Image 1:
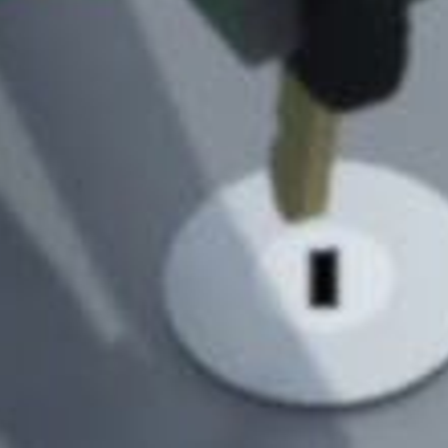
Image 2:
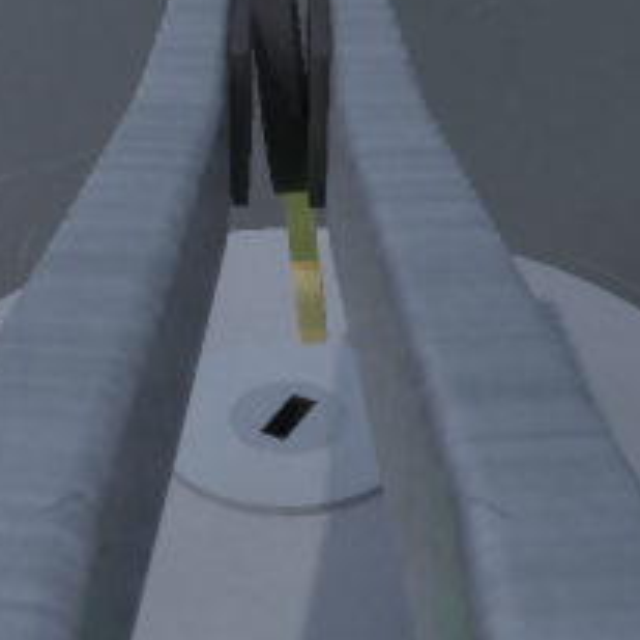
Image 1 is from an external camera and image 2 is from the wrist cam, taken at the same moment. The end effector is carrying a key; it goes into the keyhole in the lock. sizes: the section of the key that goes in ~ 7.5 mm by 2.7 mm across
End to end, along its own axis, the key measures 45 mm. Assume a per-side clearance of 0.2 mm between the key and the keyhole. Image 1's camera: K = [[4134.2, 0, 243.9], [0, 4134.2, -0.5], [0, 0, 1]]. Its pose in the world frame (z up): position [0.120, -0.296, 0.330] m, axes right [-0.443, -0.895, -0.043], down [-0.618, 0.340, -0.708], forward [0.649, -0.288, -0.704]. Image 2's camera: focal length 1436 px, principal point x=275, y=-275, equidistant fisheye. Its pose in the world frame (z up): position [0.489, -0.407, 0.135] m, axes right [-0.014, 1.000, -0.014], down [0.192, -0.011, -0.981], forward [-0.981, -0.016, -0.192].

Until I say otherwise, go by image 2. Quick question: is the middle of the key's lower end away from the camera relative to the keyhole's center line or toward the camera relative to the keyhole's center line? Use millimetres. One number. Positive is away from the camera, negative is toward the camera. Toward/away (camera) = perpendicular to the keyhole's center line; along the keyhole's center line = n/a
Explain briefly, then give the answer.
Image 2: lower end at x=314, y=338, keyhole at x=288, y=417
Image 1: lower end at x=293, y=212, keyhole at x=323, y=278
Let g be the gap along the axis, d the offset away from image 2's camera, and s the offset to the right in image 2
s ≈ 2.9 mm
In image 2 it looks 8.8 mm out along the axis: 0.78 g + 0.62 d - 0.01 s = 8.8
In image 1 it looks 6.4 mm out along the axis: 0.66 g - 0.68 d - 0.32 s = 6.4
Solving: g = 11.2 mm, d = 0.1 mm
Answer: +0.1

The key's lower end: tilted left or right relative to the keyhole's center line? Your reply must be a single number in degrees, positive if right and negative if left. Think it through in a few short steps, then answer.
Lower end at x=314, y=338
30 mm back along its center line: x=284, y=89
If it were straight, that would be at x=314, y=94
The difference has a component of 29.3 px left
At about 9.97 px/mm, that's 29.3 / 9.97 = 2.9 mm
Its tail end leans asin(2.9 / 30) = 6° that way, so its lower end points right
Answer: +6

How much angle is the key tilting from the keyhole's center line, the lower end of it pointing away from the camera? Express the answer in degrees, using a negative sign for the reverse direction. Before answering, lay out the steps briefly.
If it were straight, the key would be seen about 54° from end-on
It's seen about 58° from end-on
Its tail end leans 58 - 54 = 4° away from the camera, so its lower end points toward the camera
Answer: -4

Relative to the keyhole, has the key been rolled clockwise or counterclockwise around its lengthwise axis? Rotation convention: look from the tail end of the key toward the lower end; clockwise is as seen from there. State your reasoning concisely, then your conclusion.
Across its lower end, its midline runs from x=302, y=339 to x=327, y=336
Matched to the keyhole, that would run from x=303, y=336 to x=326, y=340
So it's rolled about 28° counterclockwise
Answer: counterclockwise

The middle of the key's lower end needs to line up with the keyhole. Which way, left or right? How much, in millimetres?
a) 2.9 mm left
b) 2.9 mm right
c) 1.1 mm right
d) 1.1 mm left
a

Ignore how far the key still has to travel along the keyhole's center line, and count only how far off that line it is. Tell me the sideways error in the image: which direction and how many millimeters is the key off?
Right, 2.9 mm
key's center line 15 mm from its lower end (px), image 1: x=306, y=103
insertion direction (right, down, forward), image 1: [0.04, 0.71, 0.70]
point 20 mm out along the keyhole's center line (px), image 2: x=287, y=272
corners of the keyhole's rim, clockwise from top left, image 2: x=292, y=394, x=317, y=401, x=284, y=440, x=259, y=432
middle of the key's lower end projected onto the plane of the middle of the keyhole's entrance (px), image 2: x=315, y=416
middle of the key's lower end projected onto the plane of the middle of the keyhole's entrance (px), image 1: x=297, y=290

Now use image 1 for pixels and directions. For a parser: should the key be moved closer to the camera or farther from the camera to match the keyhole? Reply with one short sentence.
It should be moved farther from the camera.

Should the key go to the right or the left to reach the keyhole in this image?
The right
